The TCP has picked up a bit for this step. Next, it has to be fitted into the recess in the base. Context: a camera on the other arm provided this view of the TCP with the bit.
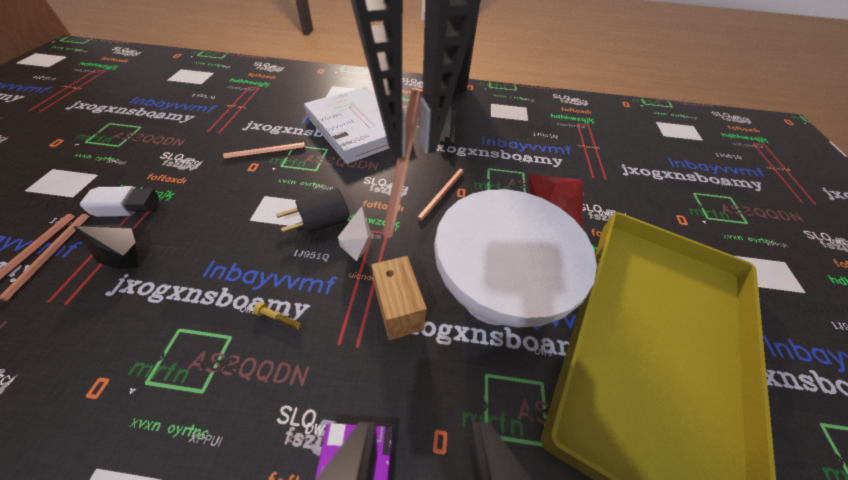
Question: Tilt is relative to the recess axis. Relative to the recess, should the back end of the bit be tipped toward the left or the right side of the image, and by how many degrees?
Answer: Toward the left side, 13 degrees
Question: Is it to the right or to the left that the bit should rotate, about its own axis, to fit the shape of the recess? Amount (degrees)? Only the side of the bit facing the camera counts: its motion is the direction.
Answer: Unclear from this view: probably between 19° left and 14° right. A closer look or another angle would help.
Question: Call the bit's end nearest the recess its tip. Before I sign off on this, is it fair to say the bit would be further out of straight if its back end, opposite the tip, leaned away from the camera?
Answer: Yes
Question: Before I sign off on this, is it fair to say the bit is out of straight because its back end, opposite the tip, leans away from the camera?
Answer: Yes
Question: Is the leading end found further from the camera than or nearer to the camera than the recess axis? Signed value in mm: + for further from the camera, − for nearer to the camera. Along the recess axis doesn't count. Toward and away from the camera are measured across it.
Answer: 0.7
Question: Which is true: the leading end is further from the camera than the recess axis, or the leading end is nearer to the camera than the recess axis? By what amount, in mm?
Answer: Further, 0.7 mm
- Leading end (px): (387, 235)
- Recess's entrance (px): (390, 273)
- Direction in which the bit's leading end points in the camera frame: [-0.23, 0.81, 0.54]
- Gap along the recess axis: 42.2 mm
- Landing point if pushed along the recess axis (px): (389, 272)
